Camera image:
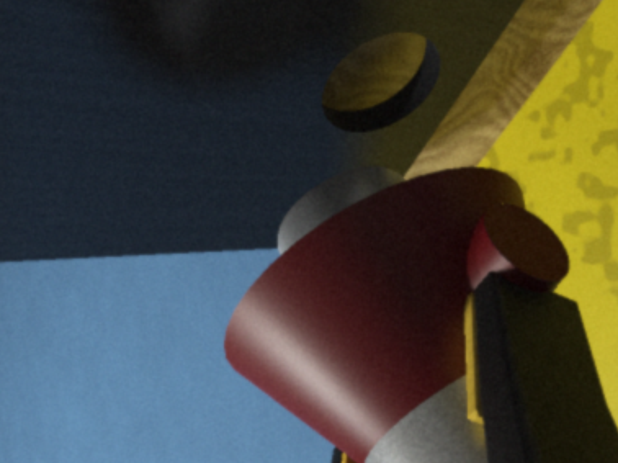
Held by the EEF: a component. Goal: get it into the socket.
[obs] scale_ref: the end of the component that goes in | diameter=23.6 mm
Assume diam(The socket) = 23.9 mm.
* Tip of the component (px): (342, 214)
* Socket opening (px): (382, 85)
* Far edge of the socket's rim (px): (399, 120)
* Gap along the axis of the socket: 0.023 m
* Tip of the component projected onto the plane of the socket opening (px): (291, 119)

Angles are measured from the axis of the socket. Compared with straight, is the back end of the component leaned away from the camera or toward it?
Away from the camera

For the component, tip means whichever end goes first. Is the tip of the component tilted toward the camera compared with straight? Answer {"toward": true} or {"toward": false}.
{"toward": true}

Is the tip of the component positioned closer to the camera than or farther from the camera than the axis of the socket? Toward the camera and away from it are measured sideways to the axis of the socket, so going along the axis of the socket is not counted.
Closer

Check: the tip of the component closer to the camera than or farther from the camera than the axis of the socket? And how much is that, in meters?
0.004 m closer

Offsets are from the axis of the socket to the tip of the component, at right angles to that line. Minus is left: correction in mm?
17 mm

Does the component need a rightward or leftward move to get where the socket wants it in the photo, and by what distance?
Rightward, 17 mm
